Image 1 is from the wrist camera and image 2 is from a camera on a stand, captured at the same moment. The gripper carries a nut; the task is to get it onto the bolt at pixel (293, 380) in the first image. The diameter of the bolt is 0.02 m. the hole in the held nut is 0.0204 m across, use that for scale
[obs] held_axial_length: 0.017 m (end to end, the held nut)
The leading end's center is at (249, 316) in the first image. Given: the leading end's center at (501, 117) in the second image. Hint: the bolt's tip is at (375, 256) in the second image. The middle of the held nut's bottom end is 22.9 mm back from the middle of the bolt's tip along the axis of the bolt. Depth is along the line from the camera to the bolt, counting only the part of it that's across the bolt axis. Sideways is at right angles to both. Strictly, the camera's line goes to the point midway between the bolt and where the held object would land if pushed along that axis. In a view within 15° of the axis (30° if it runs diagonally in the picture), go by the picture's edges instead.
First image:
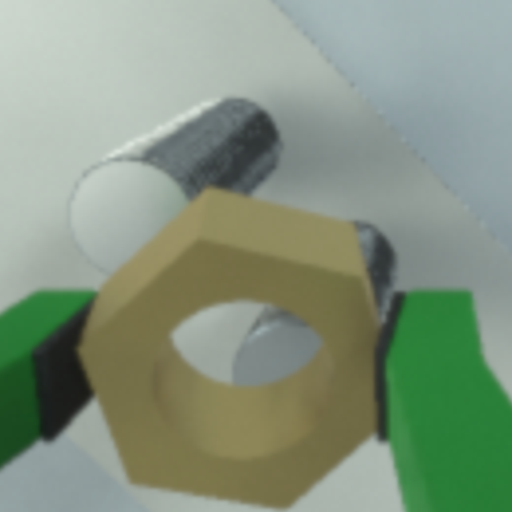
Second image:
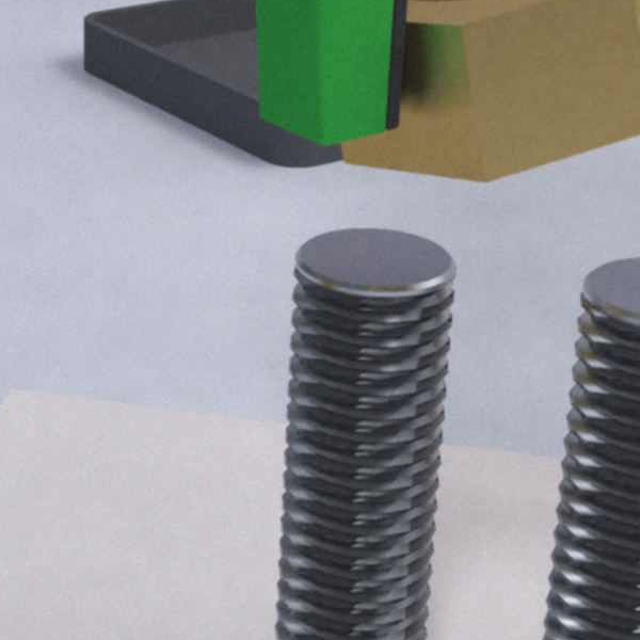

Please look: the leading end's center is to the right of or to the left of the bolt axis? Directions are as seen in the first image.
Left
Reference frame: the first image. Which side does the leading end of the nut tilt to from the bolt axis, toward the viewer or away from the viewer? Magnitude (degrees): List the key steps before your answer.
Leading end at (249, 316)
10 mm back along its center line: (246, 353)
If it were straight, that would be at (230, 344)
The difference has a component of 1.0 px away from the viewer
At about 7.73 px/mm, that's 1.0 / 7.73 = 0.1 mm
Its tail end leans asin(0.1 / 10) = 1° that way, so its leading end points toward the viewer
Answer: 1° toward
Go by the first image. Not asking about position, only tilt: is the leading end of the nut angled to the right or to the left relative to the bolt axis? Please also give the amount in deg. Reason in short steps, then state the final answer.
Leading end at (249, 316)
10 mm back along its center line: (246, 353)
If it were straight, that would be at (230, 344)
The difference has a component of 18.6 px to the right
At about 8.39 px/mm, that's 18.6 / 8.39 = 2.2 mm
Its tail end leans asin(2.2 / 10) = 13° that way, so its leading end points to the left
Answer: 13° left
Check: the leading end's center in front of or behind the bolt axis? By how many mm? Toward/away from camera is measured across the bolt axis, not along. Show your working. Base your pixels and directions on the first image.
The first image: leading end at (249, 316), bolt at (293, 380)
The second image: leading end at (501, 117), bolt at (375, 256)
Let g be the gap along the axis, d the offset away from the first image's camera, and s the offset to the right in the first image
s ≈ -9.8 mm
In the first image it looks -5.0 mm out along the axis: 0.43 g + 0.9 d + 0.06 s = -5.0
In the second image it looks 16.0 mm out along the axis: 0.92 g + 0.38 d - 0.07 s = 16.0
Solving: g = 23.3 mm, d = -16.0 mm
Answer: 16.0 mm in front
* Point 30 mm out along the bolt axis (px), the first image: (247, 473)
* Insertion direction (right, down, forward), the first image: [0.00, -0.23, 0.97]
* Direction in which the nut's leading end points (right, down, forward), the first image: [-0.18, -0.34, 0.92]
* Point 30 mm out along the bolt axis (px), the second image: (391, 15)
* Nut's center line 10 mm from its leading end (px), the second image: (488, 31)
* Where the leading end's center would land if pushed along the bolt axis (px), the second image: (484, 309)
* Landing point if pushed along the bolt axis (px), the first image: (285, 264)
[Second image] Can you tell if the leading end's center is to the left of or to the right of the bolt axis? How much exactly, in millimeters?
13.0 mm right
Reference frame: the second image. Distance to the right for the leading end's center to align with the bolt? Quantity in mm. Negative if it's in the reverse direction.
-13.0
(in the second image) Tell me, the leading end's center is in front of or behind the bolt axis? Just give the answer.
In front
